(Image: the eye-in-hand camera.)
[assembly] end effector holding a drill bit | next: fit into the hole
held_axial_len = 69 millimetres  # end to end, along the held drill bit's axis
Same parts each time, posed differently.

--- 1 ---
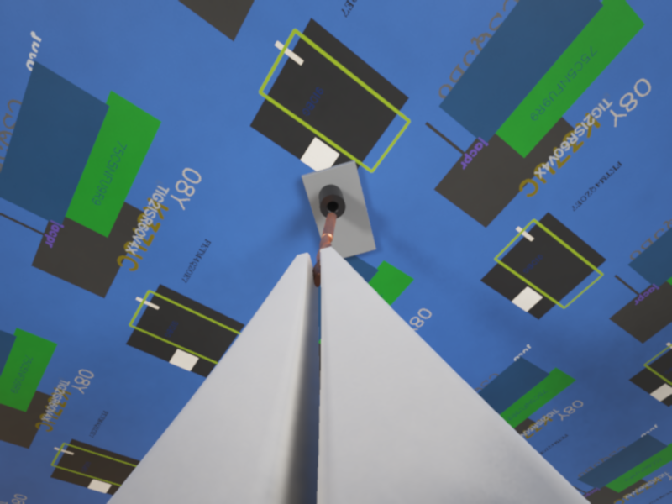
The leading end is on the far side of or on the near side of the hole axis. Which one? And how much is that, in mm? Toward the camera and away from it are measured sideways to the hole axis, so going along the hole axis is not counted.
3 mm to the far side
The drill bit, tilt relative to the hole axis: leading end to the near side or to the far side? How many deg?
4° to the far side
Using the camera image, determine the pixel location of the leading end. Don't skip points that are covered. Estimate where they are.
[331, 217]

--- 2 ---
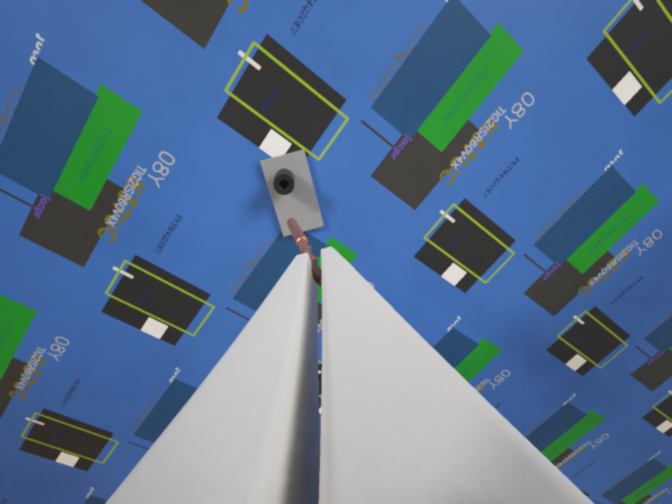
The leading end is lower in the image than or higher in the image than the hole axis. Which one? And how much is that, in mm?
7 mm lower
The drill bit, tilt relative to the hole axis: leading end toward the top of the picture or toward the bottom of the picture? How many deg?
2° down
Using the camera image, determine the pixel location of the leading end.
[291, 222]

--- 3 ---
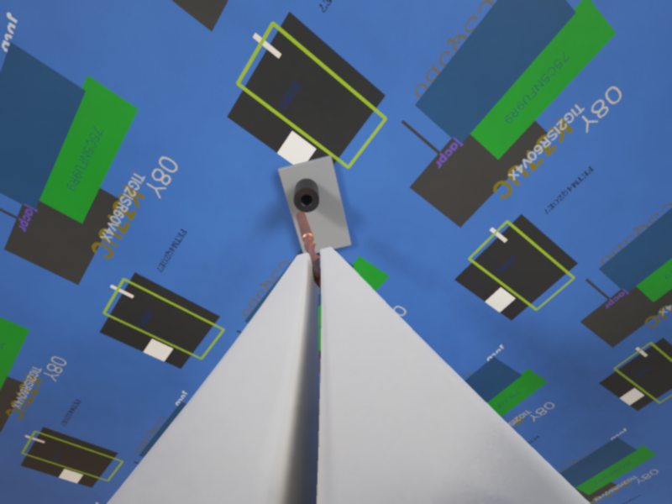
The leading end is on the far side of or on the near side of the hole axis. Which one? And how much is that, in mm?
5 mm to the far side
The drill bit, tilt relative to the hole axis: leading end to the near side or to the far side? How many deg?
2° to the far side
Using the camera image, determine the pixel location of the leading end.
[300, 215]

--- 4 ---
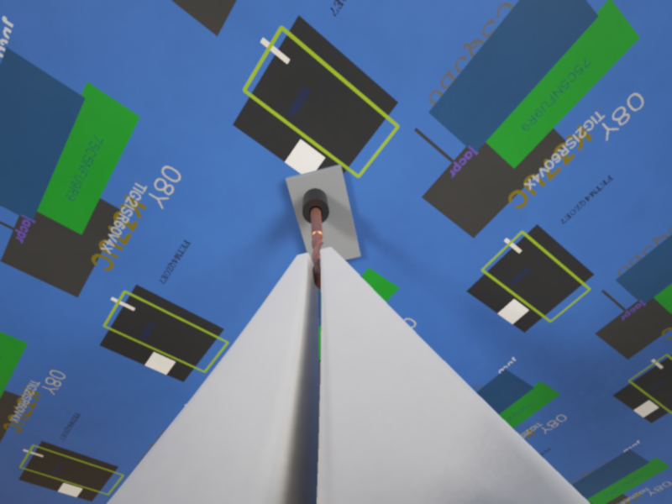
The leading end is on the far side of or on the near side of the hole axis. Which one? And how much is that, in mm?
0 mm
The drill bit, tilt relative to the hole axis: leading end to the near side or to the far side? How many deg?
0°
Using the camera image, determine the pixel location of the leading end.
[315, 212]

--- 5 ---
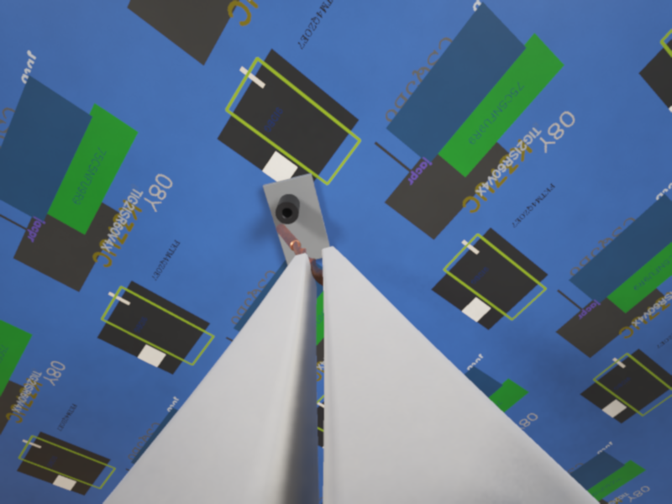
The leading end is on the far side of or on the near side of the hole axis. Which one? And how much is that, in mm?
0 mm
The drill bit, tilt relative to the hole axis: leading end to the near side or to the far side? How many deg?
9° to the far side
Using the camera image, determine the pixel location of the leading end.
[280, 228]
